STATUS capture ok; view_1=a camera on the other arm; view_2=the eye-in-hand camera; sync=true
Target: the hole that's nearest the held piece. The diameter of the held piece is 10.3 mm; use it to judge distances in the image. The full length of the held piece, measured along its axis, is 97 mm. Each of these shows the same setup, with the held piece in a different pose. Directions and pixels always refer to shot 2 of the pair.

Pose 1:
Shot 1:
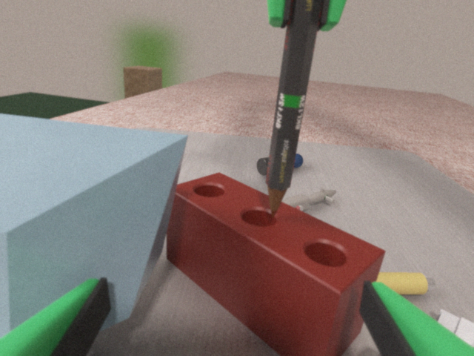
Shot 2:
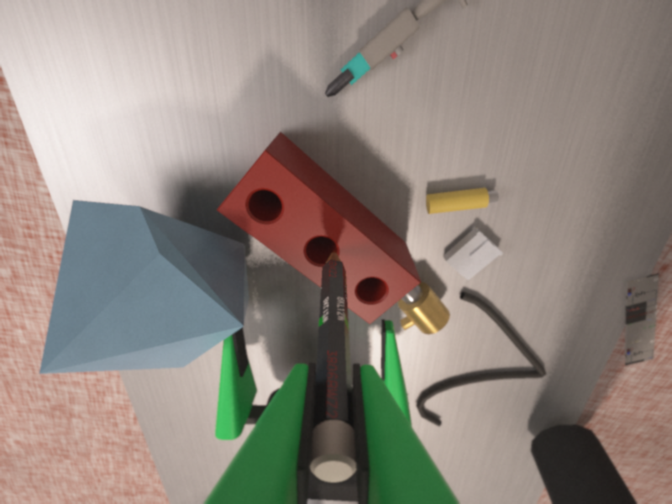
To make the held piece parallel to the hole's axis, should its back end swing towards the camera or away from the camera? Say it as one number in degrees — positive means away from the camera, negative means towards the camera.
-2

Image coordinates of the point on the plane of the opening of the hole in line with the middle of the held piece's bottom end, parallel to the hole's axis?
[334, 251]

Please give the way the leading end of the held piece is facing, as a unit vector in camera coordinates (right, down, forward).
[0.00, -0.50, 0.87]

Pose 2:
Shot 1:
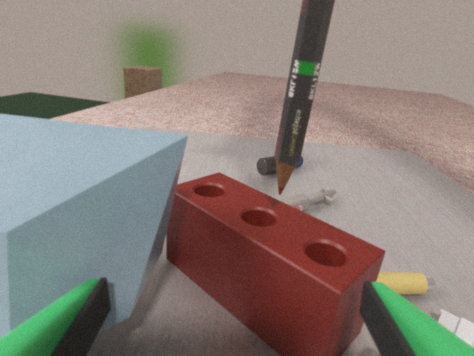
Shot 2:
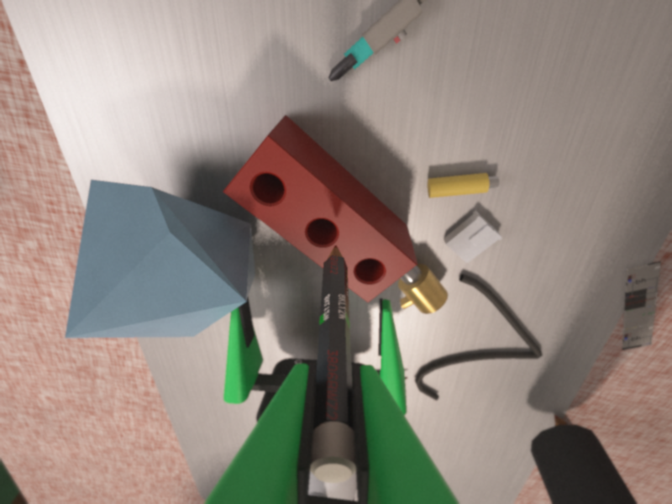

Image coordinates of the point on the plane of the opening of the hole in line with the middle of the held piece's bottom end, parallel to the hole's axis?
[337, 234]

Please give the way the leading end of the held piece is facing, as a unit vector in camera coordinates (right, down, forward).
[0.01, -0.53, 0.85]
